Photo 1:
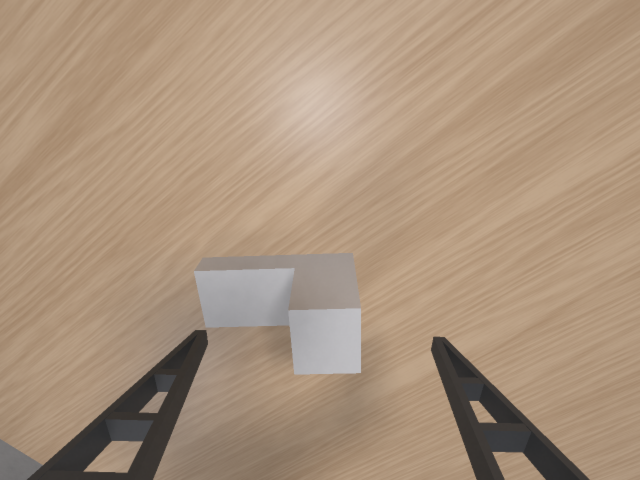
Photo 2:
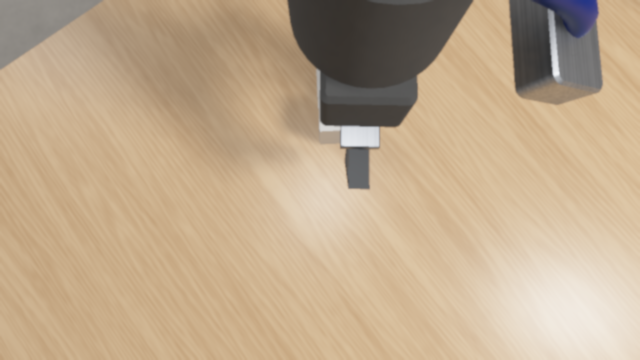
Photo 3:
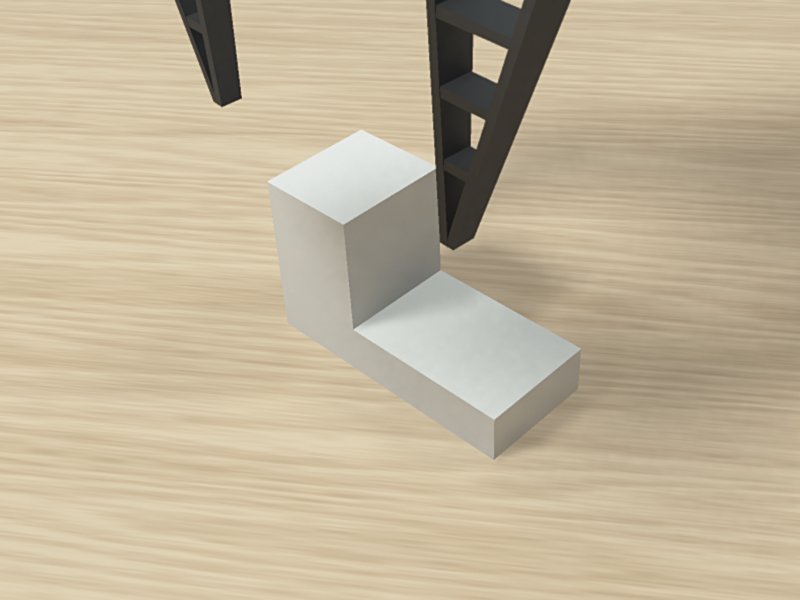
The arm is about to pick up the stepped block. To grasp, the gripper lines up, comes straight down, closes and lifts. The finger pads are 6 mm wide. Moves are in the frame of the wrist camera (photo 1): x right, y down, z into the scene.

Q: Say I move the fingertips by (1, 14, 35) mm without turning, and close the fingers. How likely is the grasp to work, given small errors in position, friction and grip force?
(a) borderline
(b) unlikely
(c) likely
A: a

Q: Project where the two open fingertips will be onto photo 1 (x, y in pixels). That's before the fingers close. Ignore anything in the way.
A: (232, 348) and (410, 353)
